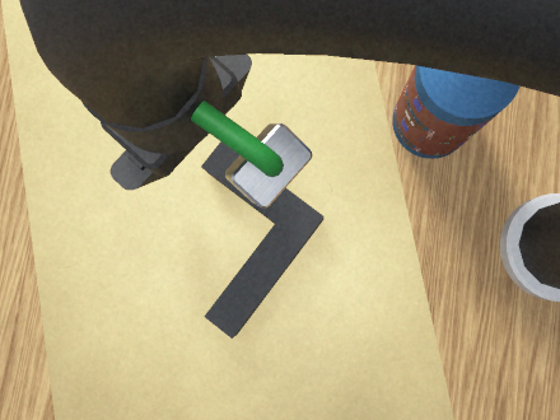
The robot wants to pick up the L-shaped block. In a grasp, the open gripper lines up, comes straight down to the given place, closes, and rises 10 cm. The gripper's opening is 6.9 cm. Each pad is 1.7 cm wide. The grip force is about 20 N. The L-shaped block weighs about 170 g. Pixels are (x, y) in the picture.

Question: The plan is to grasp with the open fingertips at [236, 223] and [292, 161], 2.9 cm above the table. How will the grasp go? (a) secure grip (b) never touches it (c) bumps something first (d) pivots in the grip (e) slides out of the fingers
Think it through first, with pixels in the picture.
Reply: Way in: clear.
The fingers overlap it by 0.5 cm from their tips.
Width at the pads: 2.9 cm
Once gripped, the pads press on it head-on.
Weight: about 170 g
Center of mass: [260, 233], 3.3 cm horizontally from the middle of where it's gripped
The pads can hold that.
Answer: a
